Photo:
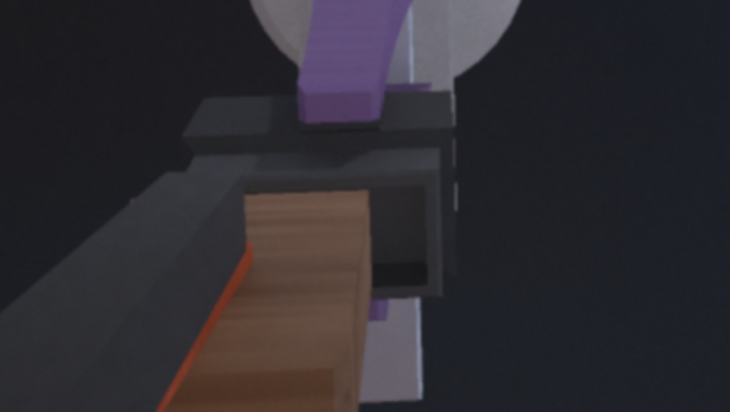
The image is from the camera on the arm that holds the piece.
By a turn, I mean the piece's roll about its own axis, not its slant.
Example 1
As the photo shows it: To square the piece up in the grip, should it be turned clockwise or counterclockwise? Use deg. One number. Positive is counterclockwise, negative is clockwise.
0.0
